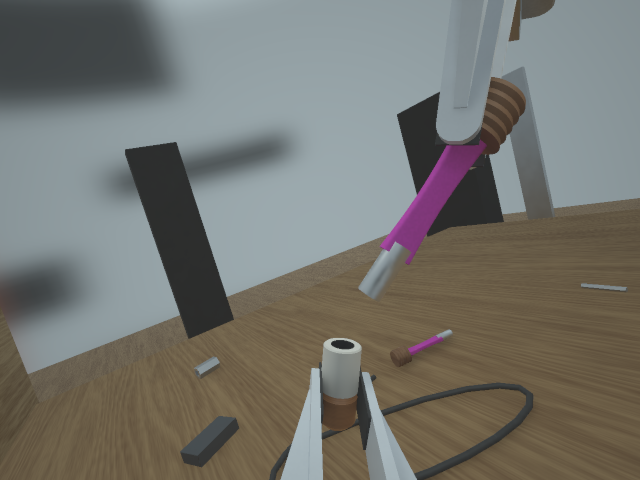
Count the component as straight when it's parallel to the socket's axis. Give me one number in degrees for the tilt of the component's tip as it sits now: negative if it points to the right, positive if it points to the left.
+28°

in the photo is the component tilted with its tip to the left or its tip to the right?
left

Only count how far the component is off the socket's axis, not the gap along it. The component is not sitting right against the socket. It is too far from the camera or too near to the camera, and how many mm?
Too near to the camera, by 6.7 mm.

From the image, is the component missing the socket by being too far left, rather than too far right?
No

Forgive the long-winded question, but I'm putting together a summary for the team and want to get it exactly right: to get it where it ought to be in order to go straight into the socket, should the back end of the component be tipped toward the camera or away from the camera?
Toward
